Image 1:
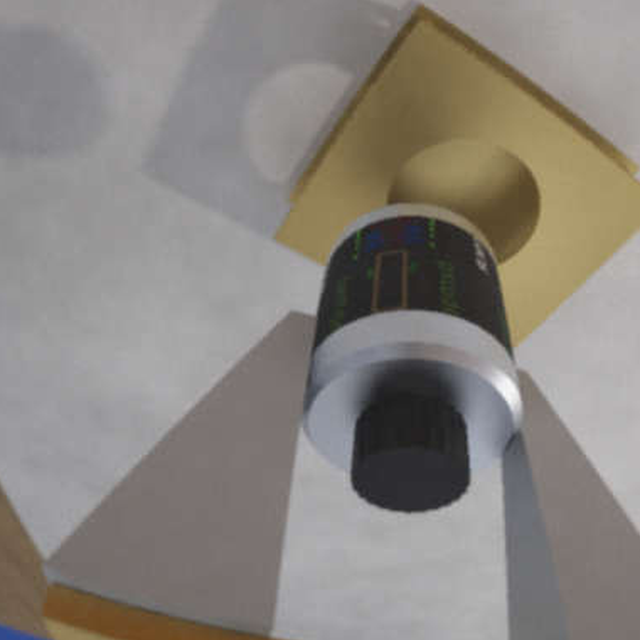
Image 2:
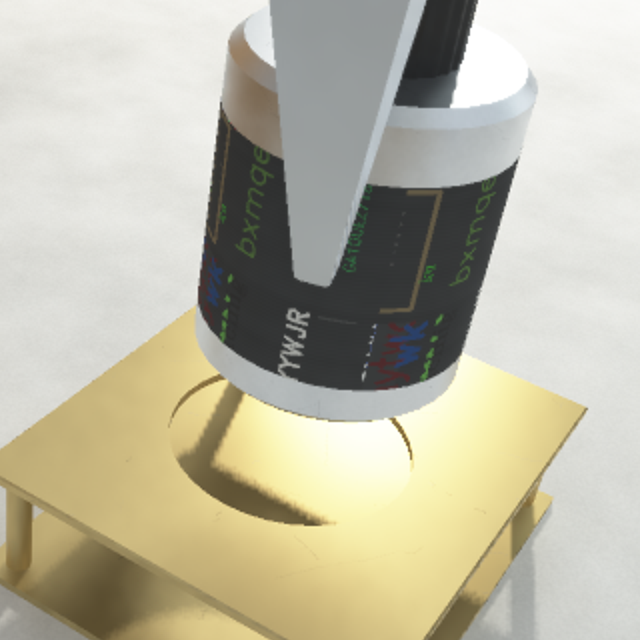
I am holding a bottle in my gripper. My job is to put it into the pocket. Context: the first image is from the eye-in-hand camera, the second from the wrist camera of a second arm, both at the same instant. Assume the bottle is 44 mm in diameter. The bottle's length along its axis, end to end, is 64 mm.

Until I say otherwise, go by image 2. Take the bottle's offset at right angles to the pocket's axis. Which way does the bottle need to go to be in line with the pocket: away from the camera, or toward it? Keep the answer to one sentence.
It needs to go away from the camera.

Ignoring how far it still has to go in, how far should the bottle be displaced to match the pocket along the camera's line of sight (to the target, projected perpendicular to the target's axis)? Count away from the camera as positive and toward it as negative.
+15.8 mm

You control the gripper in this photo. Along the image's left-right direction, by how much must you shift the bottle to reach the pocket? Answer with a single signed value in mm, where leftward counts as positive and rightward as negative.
+2.7 mm

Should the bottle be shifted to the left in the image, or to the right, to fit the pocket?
It should be shifted to the left.
